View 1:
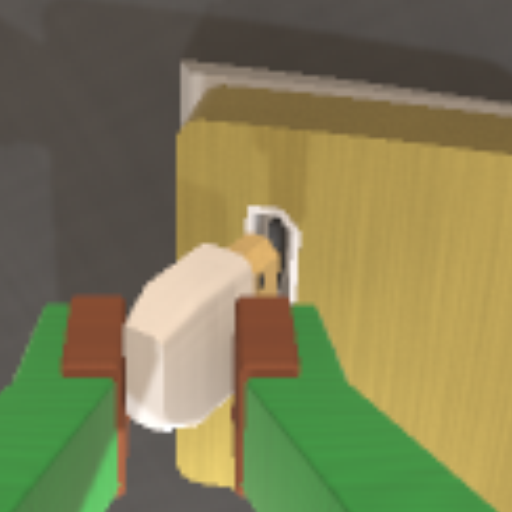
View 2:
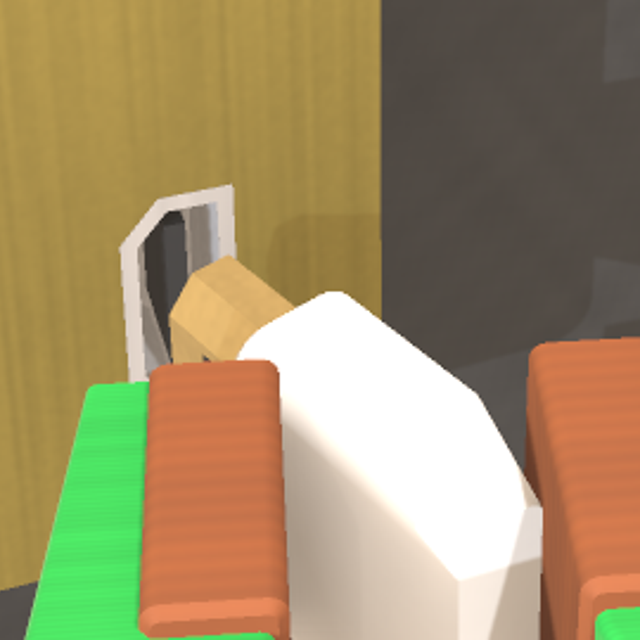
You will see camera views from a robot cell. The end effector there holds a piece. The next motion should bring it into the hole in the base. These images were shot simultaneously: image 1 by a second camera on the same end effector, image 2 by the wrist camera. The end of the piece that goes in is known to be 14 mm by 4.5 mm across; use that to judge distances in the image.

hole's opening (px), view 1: (271, 263)
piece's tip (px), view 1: (263, 281)
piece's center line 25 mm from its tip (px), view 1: (150, 374)
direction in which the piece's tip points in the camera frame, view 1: [0.58, -0.47, 0.67]
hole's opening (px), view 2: (181, 304)
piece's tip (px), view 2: (202, 362)
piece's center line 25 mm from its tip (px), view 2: (484, 612)
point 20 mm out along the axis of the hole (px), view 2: (264, 541)
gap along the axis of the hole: 5.4 mm
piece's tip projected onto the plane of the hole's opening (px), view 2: (182, 306)
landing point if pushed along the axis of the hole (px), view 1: (271, 262)
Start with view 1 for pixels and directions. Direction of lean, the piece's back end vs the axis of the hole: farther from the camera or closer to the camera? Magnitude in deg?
farther, 7.7°
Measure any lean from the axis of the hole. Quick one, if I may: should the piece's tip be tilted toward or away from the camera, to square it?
Away
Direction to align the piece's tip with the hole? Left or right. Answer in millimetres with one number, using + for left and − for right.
-0.1
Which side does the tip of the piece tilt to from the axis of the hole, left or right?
right
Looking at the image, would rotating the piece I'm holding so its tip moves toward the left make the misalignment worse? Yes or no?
No
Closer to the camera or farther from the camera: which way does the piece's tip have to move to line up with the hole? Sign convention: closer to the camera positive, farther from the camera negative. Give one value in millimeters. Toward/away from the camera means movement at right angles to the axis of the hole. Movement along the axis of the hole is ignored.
-0.1
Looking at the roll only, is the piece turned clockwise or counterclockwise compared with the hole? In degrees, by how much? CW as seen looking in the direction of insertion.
counterclockwise, 0.1°
